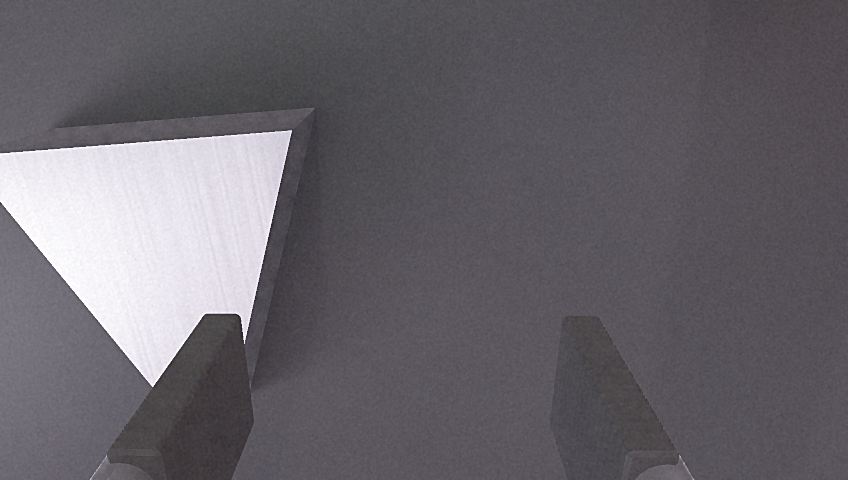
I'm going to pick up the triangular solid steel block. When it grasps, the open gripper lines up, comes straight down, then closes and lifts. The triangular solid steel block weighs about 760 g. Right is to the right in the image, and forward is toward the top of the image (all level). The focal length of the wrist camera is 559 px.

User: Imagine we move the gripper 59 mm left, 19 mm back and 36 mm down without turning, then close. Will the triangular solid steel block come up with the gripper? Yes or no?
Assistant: No

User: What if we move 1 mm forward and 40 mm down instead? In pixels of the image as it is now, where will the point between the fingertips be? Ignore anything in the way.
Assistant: [406, 265]

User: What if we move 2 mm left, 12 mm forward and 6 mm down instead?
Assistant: [389, 290]
